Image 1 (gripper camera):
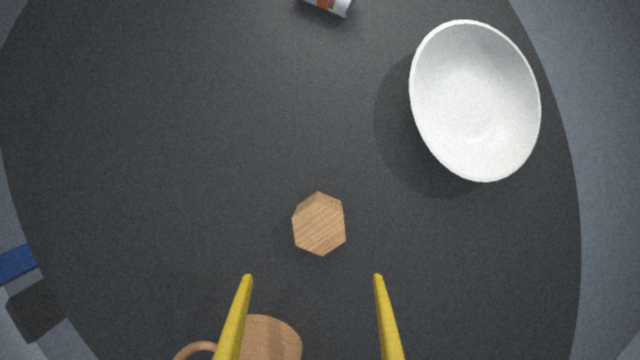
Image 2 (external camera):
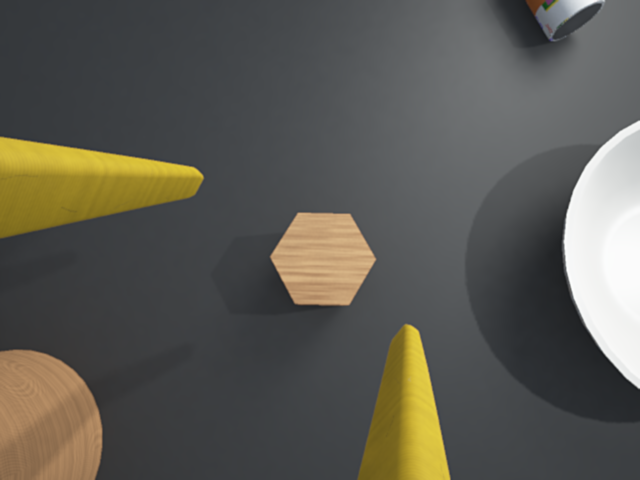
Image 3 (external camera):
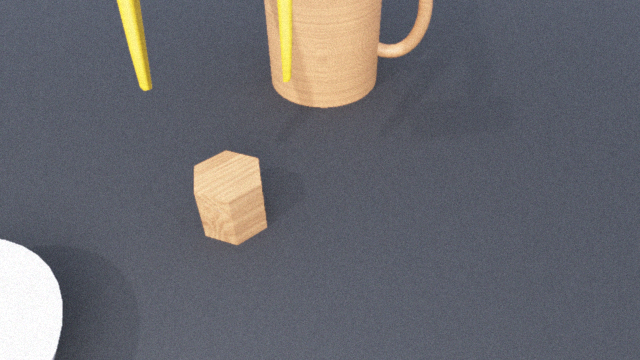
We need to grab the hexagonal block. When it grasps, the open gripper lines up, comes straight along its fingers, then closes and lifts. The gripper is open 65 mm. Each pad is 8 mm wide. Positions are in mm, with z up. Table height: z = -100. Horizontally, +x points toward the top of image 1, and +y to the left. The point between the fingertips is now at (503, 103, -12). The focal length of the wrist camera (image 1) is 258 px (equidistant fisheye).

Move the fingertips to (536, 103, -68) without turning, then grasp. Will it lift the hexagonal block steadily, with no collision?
No.
